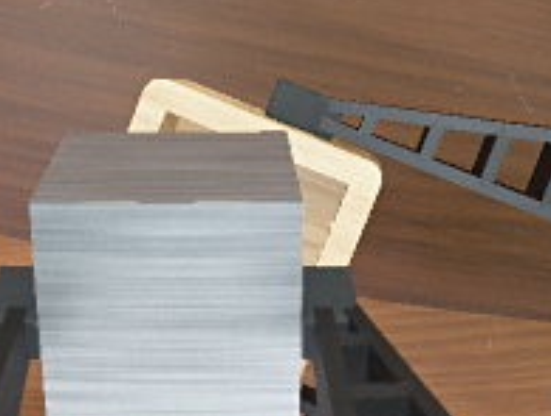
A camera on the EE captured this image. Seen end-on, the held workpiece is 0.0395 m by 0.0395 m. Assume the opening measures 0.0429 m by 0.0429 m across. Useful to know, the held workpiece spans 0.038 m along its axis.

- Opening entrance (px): [220, 238]
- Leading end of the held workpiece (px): [178, 234]
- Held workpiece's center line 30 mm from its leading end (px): [171, 304]
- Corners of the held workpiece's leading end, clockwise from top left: [66, 131], [287, 130], [285, 329], [77, 329]
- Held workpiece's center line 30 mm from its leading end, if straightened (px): [142, 262]
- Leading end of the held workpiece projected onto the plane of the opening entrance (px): [208, 210]
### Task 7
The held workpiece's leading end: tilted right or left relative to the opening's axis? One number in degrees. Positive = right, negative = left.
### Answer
-8.0
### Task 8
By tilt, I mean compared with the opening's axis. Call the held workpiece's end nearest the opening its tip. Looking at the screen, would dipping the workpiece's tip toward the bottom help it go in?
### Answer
Yes
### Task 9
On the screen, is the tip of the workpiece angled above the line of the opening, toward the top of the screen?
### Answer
Yes
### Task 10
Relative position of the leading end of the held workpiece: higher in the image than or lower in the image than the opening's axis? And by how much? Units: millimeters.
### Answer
Higher, 5.9 mm
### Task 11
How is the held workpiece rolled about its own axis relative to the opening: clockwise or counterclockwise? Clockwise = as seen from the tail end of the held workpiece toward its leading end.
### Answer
Counterclockwise
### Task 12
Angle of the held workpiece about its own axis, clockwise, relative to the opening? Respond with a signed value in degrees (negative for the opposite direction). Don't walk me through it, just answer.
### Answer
-21.1
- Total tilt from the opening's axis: 15.5 deg
